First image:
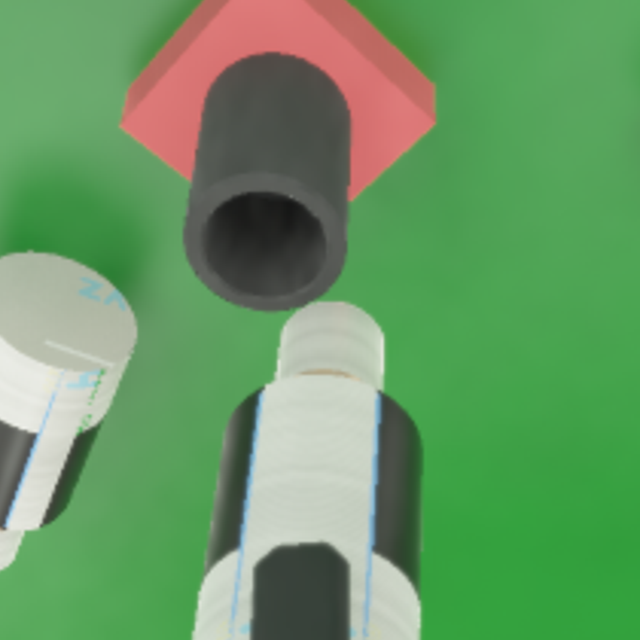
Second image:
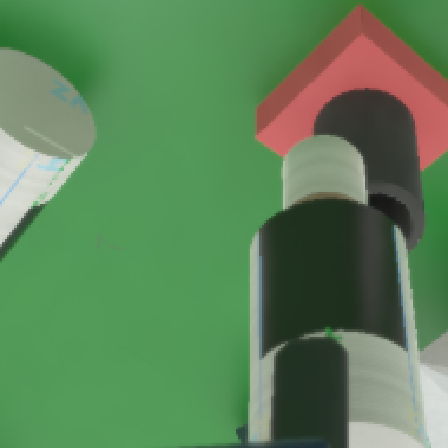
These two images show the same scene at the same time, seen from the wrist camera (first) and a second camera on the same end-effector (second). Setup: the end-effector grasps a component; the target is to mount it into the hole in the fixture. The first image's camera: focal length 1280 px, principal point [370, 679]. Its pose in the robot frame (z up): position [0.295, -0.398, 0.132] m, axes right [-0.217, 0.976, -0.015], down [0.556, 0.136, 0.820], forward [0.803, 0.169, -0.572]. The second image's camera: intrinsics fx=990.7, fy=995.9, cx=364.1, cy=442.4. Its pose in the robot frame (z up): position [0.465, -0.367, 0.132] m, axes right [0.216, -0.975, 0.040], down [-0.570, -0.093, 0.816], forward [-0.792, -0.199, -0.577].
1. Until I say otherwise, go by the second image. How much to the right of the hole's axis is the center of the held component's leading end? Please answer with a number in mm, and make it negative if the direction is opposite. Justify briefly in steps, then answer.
Tip at [322, 166], hole at [370, 227]
Gap along the axis ≈ 0.3 mm
Pushed straight in, it lands at [322, 165]
Its miss has a component of 44.4 px to the left
Scale that way ≈ 7.37 px/mm
Offset = 44.4 / 7.37 = 6.0 mm
Final answer: -6.0
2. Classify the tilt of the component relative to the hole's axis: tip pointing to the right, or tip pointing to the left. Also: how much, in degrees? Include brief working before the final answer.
Tip at [322, 166]
20 mm back along its center line: [329, 280]
If it were straight, that would be at [325, 277]
The difference has a component of 3.7 px to the right
At about 8.37 px/mm, that's 3.7 / 8.37 = 0.4 mm
Its back end leans asin(0.4 / 20) = 1° that way, so its tip points to the left
Final answer: 1 deg left
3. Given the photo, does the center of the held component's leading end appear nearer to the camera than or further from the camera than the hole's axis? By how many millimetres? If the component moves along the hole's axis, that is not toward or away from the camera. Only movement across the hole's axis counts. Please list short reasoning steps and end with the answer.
The second image: tip at [322, 166], hole at [370, 227]
The first image: tip at [332, 341], hole at [264, 248]
Let g be the gap along the axis, d the offset away from the second image's camera, and s the offset to the right in the second image
s ≈ -6.0 mm
In the second image it looks -8.1 mm out along the axis: 0.68 g + 0.74 d + 0.02 s = -8.1
In the first image it looks 8.2 mm out along the axis: 0.6 g - 0.79 d + 0.14 s = 8.2
Solving: g = 0.4 mm, d = -11.1 mm
Final answer: 11.1 mm nearer
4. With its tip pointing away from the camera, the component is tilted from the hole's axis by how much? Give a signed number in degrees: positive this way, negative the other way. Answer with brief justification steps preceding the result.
Tip at [322, 166]
20 mm back along its center line: [329, 280]
If it were straight, that would be at [325, 277]
The difference has a component of 3.3 px further from the camera
At about 6.0 px/mm, that's 3.3 / 6.0 = 0.5 mm
Its back end leans asin(0.5 / 20) = 1° that way, so its tip points nearer to the camera
Final answer: -1
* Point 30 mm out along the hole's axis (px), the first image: [242, 476]
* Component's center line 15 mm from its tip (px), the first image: [324, 443]
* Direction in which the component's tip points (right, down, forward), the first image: [0.04, -0.80, 0.59]
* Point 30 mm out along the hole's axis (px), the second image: [380, 397]
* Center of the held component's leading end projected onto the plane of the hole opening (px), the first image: [332, 339]
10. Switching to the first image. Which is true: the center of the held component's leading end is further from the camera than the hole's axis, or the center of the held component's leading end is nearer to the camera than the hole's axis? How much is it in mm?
10.3 mm further
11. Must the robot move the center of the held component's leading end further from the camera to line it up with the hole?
No
